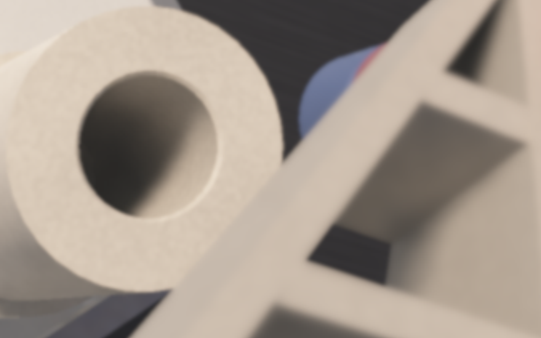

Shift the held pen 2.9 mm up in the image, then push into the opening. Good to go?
Yes. It's already straight, so go ahead.
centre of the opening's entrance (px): (151,145)
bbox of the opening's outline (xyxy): [80, 74, 218, 217]
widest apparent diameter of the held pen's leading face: 105 px
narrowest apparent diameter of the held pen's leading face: 94 px
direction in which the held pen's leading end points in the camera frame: [-0.55, 0.22, 0.80]
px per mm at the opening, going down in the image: 9.5
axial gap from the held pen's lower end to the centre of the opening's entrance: 43.0 mm
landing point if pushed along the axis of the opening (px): (167,169)
